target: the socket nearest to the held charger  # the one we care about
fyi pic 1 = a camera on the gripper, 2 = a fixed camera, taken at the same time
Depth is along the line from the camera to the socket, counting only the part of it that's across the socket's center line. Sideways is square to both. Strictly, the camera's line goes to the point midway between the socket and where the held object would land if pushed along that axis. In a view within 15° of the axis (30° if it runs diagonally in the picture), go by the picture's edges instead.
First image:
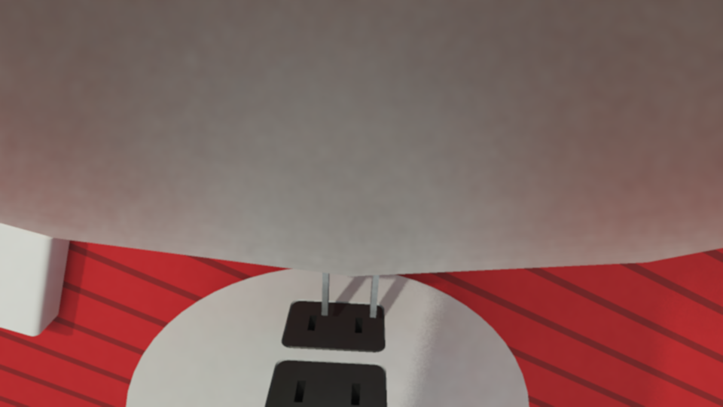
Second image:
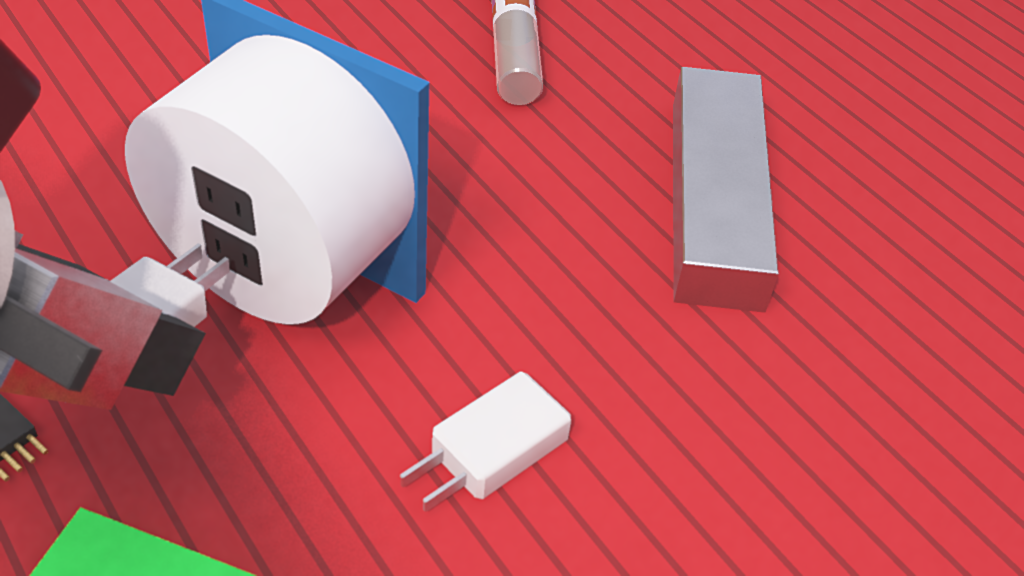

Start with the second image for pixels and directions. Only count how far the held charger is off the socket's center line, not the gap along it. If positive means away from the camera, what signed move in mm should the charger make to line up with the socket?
-1.8 mm
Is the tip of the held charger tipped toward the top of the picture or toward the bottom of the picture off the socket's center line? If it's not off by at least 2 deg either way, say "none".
Down
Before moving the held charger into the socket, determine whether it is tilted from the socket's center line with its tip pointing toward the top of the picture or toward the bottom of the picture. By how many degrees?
Down, 3 deg
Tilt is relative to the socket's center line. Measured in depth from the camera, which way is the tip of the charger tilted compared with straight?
Away from the camera
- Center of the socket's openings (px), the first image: (335, 324)
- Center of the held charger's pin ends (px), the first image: (349, 309)
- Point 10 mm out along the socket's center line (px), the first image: (336, 293)
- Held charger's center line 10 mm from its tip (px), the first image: (350, 279)
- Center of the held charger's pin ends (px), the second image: (214, 257)
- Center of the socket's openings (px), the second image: (231, 253)
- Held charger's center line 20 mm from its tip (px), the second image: (175, 286)
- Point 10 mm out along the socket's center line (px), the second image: (213, 269)
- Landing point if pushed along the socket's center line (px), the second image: (224, 248)
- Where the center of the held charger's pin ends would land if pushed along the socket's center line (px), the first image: (348, 325)
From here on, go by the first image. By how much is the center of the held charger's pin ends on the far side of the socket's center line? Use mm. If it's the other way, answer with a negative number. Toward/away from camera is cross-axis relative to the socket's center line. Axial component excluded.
-0.4
